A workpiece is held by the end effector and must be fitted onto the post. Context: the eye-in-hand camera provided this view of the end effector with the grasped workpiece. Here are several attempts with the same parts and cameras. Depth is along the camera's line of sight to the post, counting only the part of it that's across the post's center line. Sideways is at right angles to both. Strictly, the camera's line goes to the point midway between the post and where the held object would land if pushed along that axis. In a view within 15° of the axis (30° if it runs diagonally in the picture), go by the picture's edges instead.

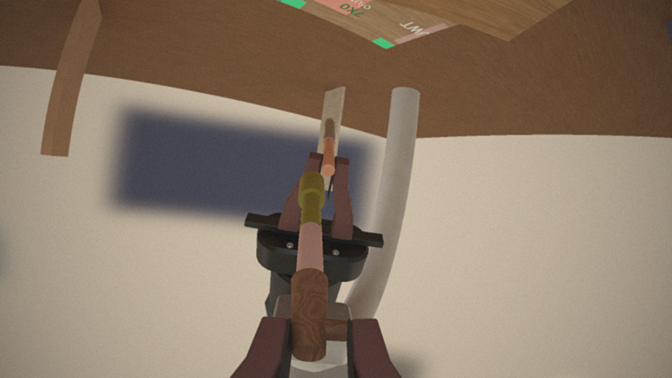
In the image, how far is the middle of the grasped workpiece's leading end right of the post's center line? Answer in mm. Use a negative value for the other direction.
-9.3

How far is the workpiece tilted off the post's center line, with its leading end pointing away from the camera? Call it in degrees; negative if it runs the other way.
-2

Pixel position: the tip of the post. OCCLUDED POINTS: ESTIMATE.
[328, 170]

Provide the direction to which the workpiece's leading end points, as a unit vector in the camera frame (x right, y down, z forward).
[-0.06, -0.45, 0.89]

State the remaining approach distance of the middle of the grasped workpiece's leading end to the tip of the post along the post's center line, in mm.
2.9 mm

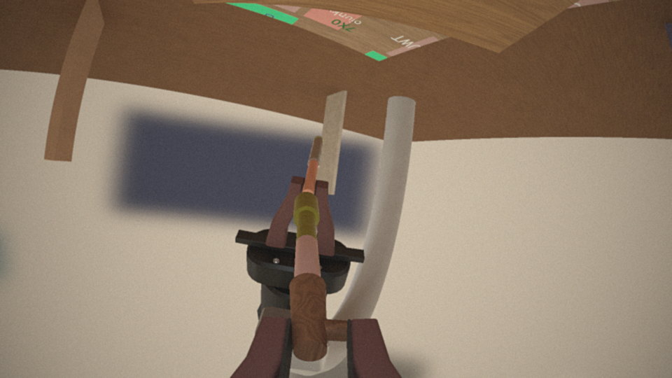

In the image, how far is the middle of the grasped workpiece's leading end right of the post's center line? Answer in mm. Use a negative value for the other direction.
0.0

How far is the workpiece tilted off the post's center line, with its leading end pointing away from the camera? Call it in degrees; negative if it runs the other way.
6

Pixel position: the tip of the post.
[307, 194]

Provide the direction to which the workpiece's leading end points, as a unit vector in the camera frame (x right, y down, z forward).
[-0.10, -0.33, 0.94]

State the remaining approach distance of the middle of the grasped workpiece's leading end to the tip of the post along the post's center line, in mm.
11.4 mm

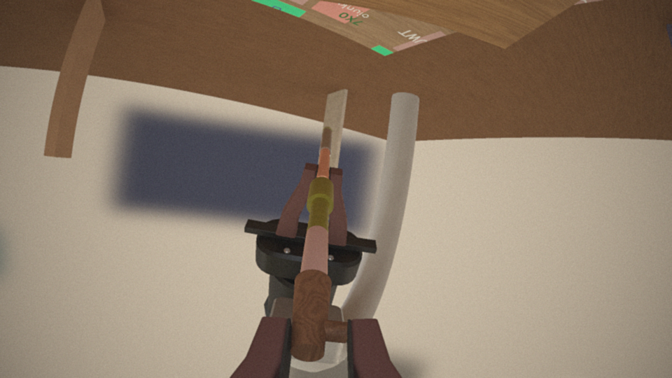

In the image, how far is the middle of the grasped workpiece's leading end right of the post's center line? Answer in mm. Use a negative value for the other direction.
0.0

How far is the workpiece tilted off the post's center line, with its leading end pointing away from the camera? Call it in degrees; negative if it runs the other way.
0

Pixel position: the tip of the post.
[322, 181]

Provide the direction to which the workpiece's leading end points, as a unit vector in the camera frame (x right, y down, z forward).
[0.00, -0.41, 0.91]

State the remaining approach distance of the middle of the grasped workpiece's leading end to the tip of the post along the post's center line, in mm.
10.4 mm

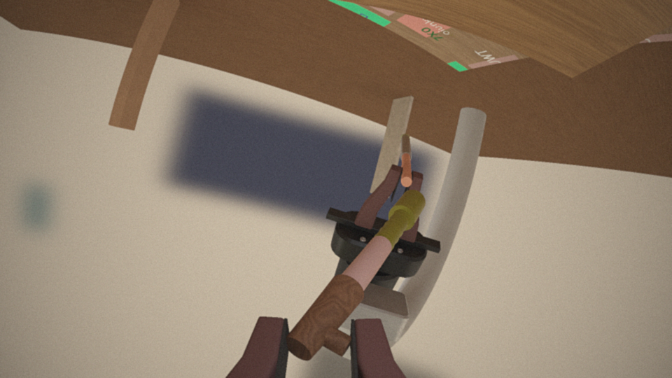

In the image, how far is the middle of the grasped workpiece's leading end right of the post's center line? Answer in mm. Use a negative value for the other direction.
4.4

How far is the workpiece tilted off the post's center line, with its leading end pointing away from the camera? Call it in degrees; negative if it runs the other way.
3

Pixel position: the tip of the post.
[406, 181]

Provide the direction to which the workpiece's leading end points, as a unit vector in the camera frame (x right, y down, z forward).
[0.49, -0.34, 0.80]

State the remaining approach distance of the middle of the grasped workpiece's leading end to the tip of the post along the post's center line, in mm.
47.5 mm

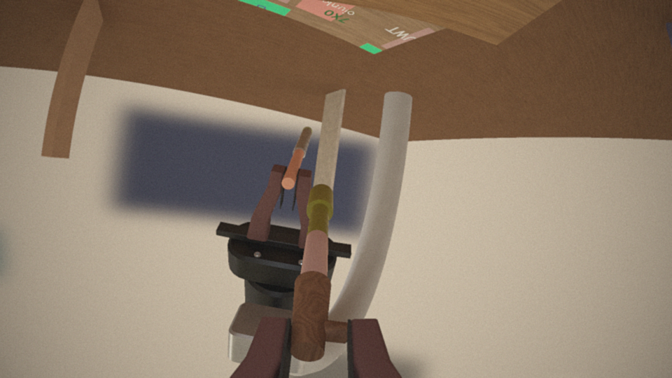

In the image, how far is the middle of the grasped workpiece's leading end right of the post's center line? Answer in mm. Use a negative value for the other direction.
22.2

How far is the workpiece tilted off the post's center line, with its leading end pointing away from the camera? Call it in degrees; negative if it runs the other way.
3

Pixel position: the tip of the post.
[288, 183]

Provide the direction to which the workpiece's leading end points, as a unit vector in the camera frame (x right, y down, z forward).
[-0.01, -0.37, 0.93]

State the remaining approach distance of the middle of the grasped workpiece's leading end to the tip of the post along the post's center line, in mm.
1.6 mm

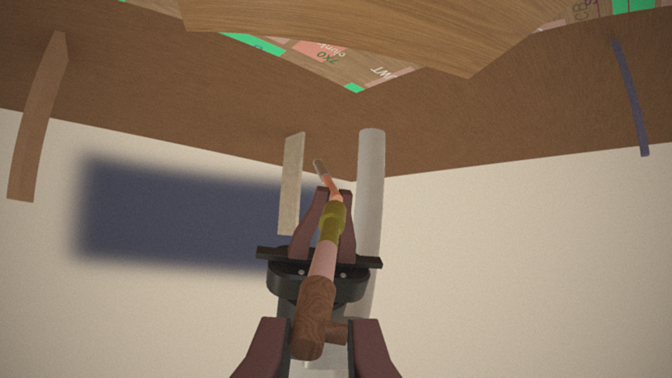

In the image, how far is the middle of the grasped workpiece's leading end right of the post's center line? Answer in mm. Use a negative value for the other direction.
-4.7

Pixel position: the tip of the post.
[337, 200]

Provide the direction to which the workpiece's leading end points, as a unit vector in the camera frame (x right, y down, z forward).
[0.07, -0.28, 0.96]

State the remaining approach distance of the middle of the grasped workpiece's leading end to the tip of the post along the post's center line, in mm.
20.4 mm

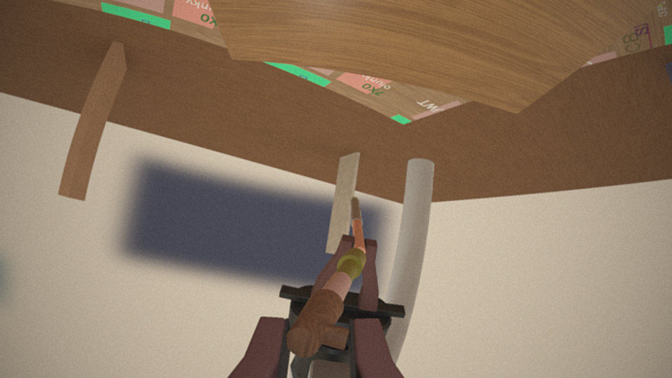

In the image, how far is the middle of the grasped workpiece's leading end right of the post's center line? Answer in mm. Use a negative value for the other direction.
-3.7

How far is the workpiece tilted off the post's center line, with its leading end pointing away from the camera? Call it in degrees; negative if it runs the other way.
14

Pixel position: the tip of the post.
[359, 252]

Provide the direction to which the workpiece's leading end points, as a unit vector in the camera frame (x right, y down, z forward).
[0.19, 0.02, 0.98]

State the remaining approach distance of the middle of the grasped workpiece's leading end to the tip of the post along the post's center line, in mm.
12.7 mm

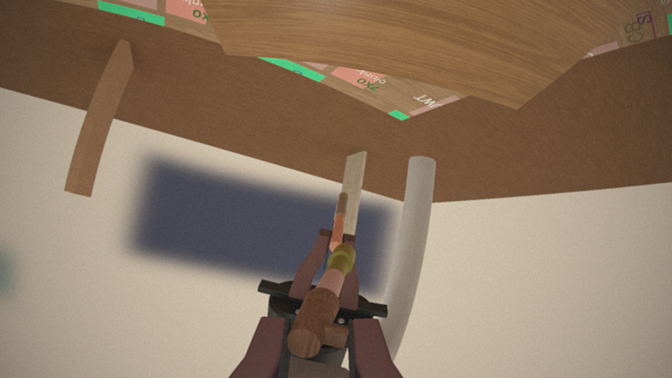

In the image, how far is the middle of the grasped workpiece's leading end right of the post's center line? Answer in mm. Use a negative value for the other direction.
6.6

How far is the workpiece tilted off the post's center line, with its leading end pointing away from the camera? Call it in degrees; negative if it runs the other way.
12

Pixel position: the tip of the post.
[335, 247]

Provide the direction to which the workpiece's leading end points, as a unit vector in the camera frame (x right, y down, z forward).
[0.13, -0.01, 0.99]

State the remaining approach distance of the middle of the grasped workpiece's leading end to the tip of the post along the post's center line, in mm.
4.5 mm
